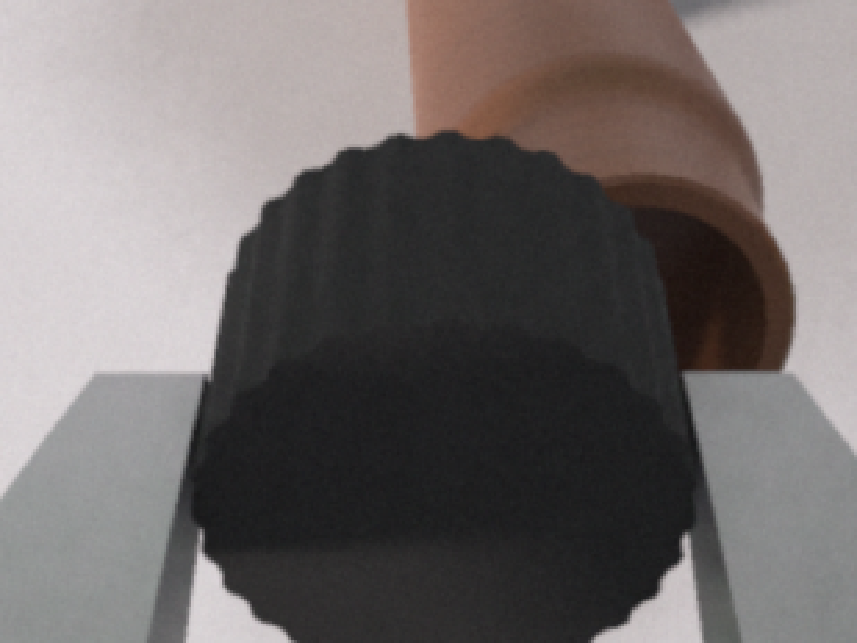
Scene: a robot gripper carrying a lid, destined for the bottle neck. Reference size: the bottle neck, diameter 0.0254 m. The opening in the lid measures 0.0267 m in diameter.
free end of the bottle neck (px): (629, 335)
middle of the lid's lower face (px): (444, 321)
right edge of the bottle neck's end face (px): (790, 302)
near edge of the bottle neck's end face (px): (604, 187)
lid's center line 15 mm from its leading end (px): (444, 465)
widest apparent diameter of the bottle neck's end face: 326 px
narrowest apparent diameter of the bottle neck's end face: 283 px
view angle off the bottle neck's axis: 28.7°
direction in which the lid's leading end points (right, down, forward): [0.00, -0.68, 0.73]
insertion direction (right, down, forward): [-0.04, -0.53, 0.85]
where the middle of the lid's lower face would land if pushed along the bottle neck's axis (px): (441, 293)
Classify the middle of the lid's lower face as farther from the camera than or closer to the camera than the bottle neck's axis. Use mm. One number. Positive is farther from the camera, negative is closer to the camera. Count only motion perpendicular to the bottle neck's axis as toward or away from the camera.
-6.7
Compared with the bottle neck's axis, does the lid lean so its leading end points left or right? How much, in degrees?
right, 4.6°
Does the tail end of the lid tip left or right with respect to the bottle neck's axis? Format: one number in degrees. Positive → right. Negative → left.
-4.6
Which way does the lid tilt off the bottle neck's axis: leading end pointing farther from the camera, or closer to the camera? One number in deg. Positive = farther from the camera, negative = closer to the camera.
-10.4
